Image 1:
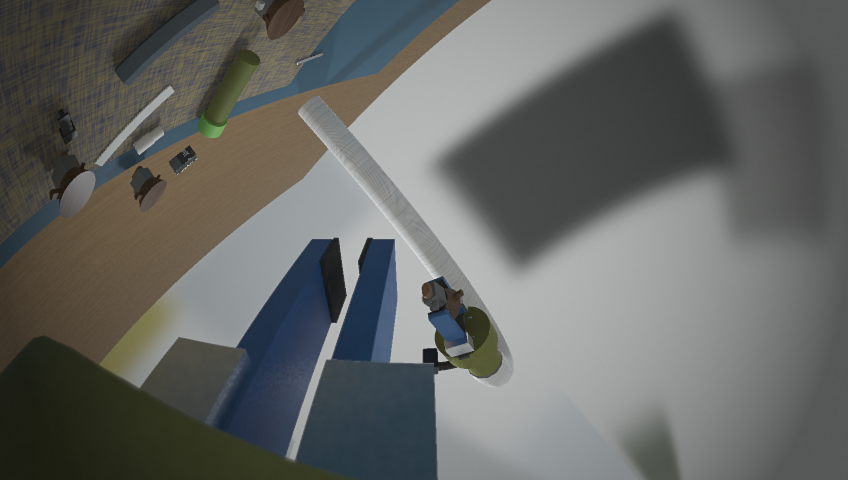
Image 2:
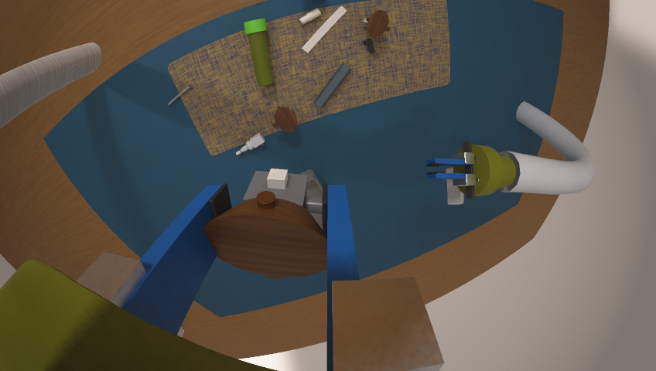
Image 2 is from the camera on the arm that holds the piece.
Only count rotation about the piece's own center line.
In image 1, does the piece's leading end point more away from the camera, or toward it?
Toward
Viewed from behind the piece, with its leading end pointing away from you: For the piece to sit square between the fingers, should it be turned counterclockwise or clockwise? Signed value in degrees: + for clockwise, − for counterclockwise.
-5
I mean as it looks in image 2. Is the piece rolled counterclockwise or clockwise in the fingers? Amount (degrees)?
Clockwise, 5°
